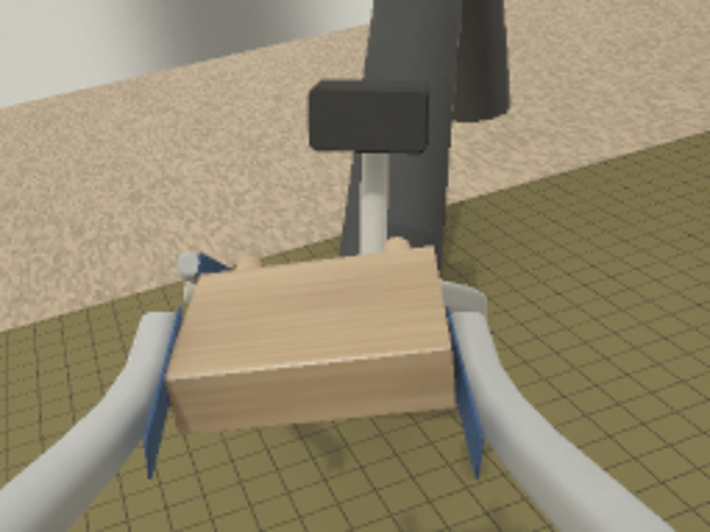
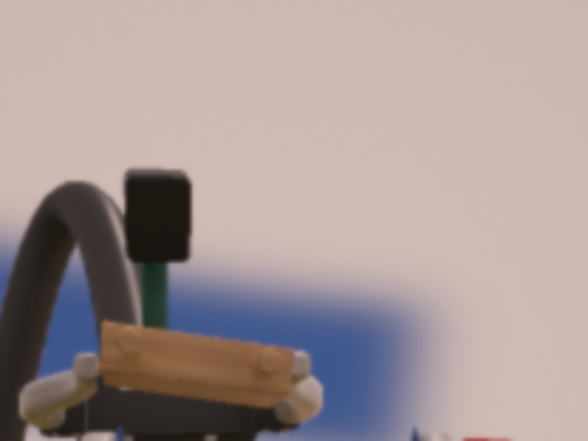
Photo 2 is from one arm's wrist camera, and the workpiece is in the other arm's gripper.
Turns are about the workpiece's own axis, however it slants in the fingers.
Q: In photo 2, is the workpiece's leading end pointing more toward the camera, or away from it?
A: toward
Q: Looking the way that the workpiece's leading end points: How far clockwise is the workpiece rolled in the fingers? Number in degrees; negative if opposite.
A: -9
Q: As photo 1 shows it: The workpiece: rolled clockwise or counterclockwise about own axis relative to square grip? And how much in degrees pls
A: counterclockwise, 9°
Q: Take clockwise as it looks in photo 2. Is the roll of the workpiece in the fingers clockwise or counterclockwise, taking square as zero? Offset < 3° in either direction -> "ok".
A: clockwise
